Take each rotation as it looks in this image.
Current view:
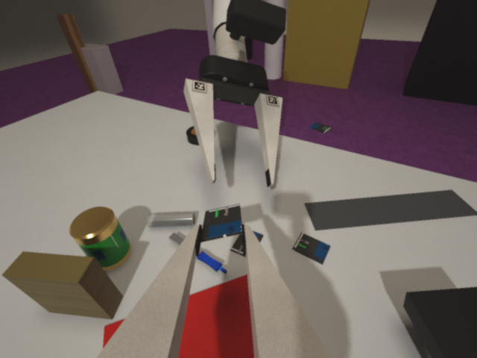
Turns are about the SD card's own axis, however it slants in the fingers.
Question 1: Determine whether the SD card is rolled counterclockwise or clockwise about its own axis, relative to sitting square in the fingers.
counterclockwise
